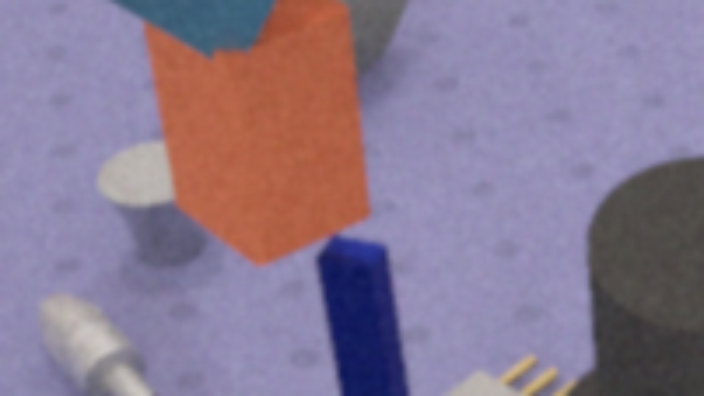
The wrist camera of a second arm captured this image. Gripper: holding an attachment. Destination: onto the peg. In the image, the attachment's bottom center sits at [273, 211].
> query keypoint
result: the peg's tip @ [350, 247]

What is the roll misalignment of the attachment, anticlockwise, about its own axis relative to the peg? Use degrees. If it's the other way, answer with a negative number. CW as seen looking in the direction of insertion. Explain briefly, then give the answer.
Across its bottom, its midline runs from [214, 237] to [329, 186]
Matched to the peg, that would run from [240, 248] to [304, 177]
So it's rolled about 29° clockwise
Final answer: -29
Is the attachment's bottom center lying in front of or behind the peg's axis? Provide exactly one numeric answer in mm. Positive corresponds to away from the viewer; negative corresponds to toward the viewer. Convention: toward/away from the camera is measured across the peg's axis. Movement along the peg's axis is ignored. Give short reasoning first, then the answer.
Bottom at [273, 211], peg at [350, 247]
Gap along the axis ≈ 3.6 mm
Pushed straight on, it lands at [280, 247]
Its miss has a component of 11.7 px away from the viewer
Scale that way ≈ 7.35 px/mm
Offset = 11.7 / 7.35 = 1.6 mm
Final answer: 1.6
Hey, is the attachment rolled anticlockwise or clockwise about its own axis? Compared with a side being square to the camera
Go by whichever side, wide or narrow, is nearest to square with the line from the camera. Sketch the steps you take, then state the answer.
Across its bottom, its midline runs from [214, 237] to [329, 186]
Square to the camera, that would run from [204, 221] to [341, 202]
So it's rolled about 29° anticlockwise
Final answer: anticlockwise
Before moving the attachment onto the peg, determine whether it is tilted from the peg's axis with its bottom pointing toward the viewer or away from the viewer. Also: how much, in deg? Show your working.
If it were straight, the attachment would be seen about 55° from end-on
It's seen about 58° from end-on
Its rear end leans 58 - 55 = 3° away from the viewer, so its bottom points toward the viewer
Final answer: 3° toward
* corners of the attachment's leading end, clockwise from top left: [172, 205], [286, 157], [375, 217], [259, 271]
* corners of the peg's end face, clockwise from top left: [331, 230], [386, 241], [370, 264], [314, 253]
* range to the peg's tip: 15.4 cm
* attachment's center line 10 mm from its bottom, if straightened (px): [252, 107]
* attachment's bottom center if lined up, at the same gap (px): [344, 211]
